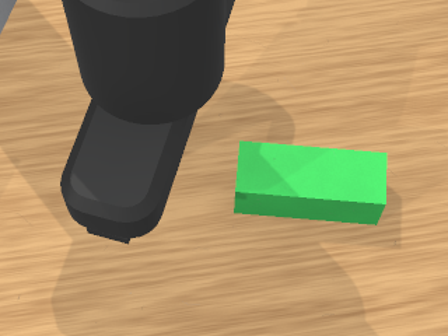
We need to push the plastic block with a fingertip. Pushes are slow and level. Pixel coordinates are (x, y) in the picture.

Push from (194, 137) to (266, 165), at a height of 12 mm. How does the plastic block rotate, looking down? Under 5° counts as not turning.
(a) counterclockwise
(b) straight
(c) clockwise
b

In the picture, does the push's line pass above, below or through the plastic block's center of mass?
Through it
